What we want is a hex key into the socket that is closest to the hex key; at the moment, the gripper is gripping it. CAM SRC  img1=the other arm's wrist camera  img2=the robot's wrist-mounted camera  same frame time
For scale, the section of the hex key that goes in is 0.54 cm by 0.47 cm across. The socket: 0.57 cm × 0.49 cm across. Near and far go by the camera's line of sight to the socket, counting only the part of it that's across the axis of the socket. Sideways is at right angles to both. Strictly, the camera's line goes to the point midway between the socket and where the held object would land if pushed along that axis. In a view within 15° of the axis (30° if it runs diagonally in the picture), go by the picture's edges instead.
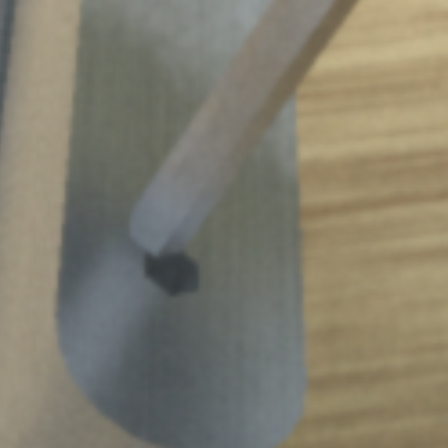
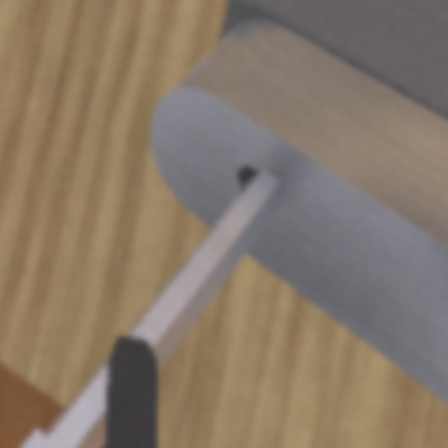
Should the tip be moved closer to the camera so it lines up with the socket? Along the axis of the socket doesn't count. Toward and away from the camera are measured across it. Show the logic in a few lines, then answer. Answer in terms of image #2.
Image #2: tip at (270, 186), socket at (253, 183)
Image #1: tip at (154, 234), socket at (172, 269)
Let g be the gap along the axis, d the offset away from image #2's camera, and s the offset to the right in image #2
s ≈ 2.1 mm
In image #2 it looks -1.4 mm out along the axis: 0.73 g + 0.68 d - 0.01 s = -1.4
In image #1 it looks -2.9 mm across the axis (right is positive): 0.99 d - 0.13 s = -2.9
Solving: g = 0.6 mm, d = -2.7 mm
Answer: no
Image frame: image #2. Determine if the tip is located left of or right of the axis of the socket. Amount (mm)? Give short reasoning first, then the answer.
Tip at (270, 186), socket at (253, 183)
Gap along the axis ≈ 0.6 mm
Pushed straight in, it lands at (272, 184)
Its miss has a component of 16.0 px right
Scale that way ≈ 7.77 px/mm
Offset = 16.0 / 7.77 = 2.1 mm
Answer: 2.1 mm right
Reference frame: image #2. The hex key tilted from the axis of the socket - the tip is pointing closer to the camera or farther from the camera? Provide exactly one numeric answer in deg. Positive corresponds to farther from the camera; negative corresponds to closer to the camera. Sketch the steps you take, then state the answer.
Tip at (270, 186)
30 mm back along its center line: (146, 346)
If it were straight, that would be at (150, 346)
The difference has a component of 3.1 px farther from the camera
At about 5.42 px/mm, that's 3.1 / 5.42 = 0.6 mm
Its back end leans asin(0.6 / 30) = 1° that way, so its tip points closer to the camera
Answer: -1
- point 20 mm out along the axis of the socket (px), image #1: (275, 115)
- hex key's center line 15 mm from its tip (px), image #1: (231, 122)
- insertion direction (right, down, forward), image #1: [-0.44, 0.69, 0.58]
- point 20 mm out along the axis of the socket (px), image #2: (178, 279)
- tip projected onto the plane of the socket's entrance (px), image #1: (151, 238)
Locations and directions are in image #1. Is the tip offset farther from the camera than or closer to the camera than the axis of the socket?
farther
